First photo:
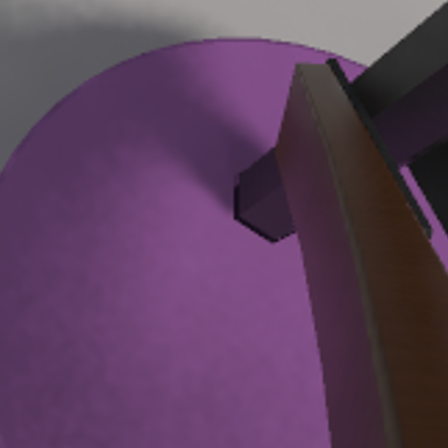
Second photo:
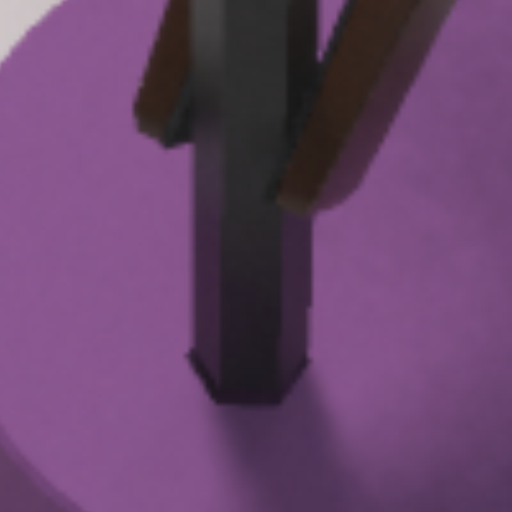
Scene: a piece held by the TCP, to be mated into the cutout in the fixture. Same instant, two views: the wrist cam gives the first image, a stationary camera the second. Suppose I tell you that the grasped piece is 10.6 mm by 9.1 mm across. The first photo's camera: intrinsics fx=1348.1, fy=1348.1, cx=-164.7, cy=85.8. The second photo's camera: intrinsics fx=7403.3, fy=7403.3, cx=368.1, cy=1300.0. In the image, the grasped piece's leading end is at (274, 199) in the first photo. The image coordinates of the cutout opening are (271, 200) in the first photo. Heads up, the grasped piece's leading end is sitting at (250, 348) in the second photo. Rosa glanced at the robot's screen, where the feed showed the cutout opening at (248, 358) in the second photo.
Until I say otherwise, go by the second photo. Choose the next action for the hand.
It's lined up and straight, so push it straight in.
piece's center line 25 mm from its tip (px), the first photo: (343, 150)
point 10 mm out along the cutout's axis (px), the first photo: (296, 182)
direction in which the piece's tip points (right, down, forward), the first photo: [0.01, 0.29, 0.96]
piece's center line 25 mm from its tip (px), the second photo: (253, 195)
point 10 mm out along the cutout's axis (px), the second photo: (249, 298)
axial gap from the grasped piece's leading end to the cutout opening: 0.002 m
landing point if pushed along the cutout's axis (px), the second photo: (250, 357)
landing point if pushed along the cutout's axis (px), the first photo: (271, 201)
